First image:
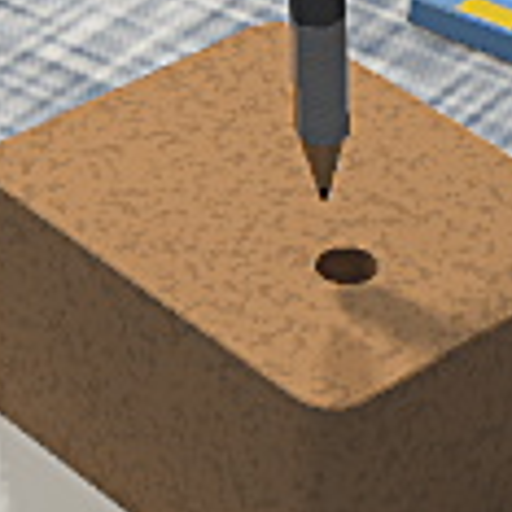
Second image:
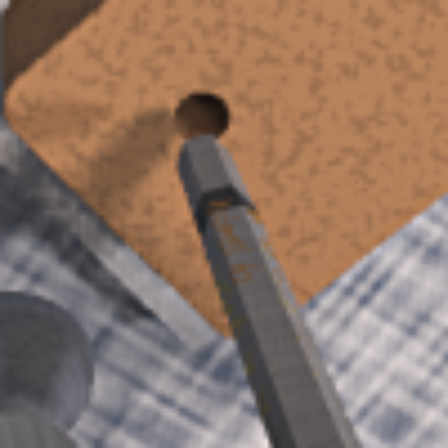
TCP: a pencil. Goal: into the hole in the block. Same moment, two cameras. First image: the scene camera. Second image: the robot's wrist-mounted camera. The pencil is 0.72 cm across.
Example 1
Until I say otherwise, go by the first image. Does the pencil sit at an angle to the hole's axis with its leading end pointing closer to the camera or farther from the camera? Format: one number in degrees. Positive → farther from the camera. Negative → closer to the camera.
-0.2
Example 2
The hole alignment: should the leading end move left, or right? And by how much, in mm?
Right, 3 mm
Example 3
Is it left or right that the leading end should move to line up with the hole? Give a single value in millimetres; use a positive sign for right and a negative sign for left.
3
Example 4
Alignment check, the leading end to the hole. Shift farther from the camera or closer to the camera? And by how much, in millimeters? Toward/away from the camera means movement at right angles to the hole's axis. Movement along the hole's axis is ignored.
Farther, 3 mm
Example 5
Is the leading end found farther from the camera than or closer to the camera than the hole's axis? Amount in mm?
Closer, 3 mm
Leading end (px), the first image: (324, 199)
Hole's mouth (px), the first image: (347, 265)
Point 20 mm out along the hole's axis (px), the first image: (351, 136)
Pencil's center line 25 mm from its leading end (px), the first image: (318, 30)
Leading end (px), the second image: (191, 131)
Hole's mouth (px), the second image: (202, 118)
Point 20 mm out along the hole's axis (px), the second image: (222, 176)
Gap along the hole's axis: 12 mm
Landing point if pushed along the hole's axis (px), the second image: (180, 97)
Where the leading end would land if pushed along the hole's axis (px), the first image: (321, 280)
